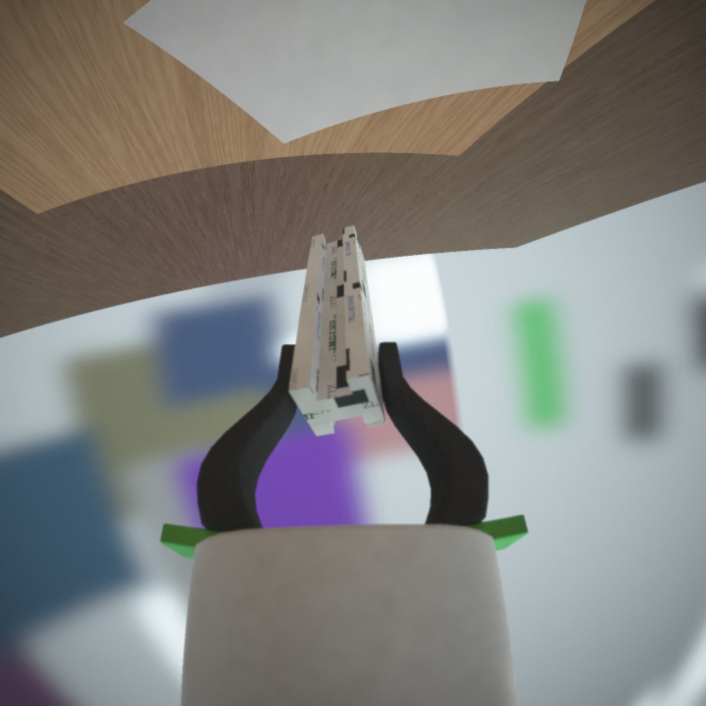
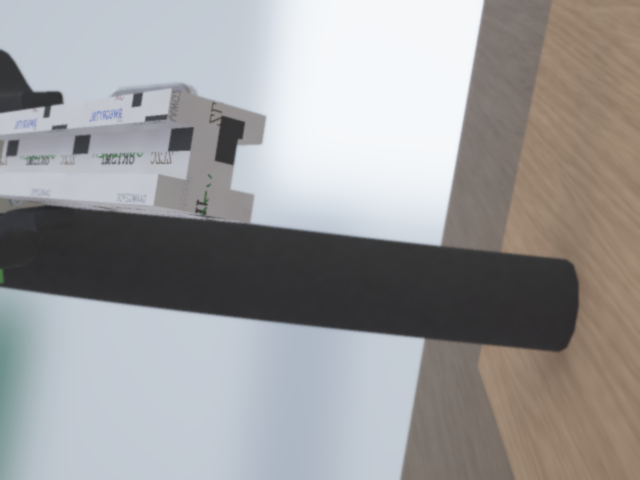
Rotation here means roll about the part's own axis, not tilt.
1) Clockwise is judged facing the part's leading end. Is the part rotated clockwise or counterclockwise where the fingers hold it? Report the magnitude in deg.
16° clockwise

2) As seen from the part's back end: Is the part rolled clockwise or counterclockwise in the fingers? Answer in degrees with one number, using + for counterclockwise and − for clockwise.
+16

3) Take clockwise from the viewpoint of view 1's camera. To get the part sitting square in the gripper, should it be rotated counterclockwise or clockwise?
clockwise

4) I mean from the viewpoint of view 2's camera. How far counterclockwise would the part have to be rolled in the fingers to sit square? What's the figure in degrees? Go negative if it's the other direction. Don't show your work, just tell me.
+16
